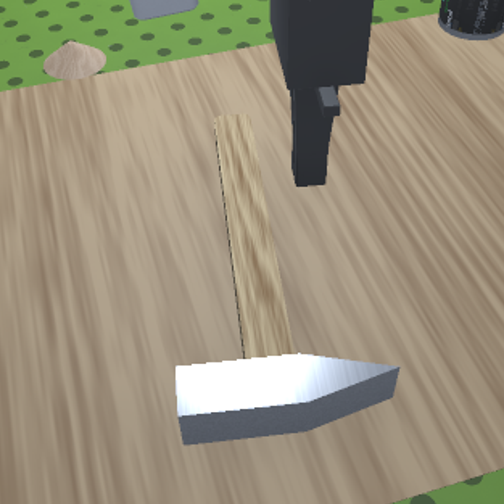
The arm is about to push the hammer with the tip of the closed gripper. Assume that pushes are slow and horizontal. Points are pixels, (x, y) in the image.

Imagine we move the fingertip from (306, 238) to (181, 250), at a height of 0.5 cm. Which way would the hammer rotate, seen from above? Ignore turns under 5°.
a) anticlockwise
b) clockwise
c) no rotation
a
